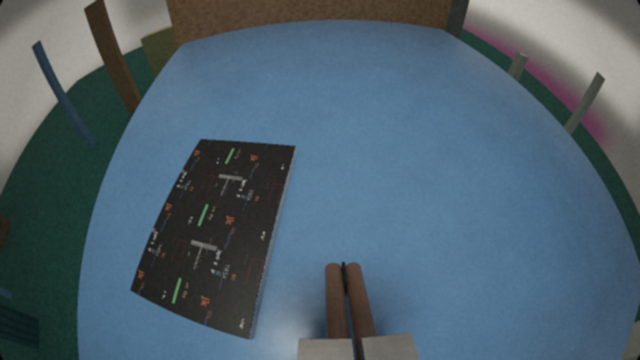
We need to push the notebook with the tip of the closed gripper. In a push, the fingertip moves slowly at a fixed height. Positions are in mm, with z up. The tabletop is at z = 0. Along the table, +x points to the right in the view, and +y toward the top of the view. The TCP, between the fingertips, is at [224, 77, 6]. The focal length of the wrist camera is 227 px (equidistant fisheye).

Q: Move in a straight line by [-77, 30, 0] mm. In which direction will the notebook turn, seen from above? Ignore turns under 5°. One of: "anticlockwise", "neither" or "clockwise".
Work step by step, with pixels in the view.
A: The push goes from [342, 268] to [228, 221].
In the view, it goes mostly left.
The center of mass is at [214, 218].
The push's line passes through the center of mass.
Pushing left, through the center of mass, slides it with almost no turn.
Answer: neither
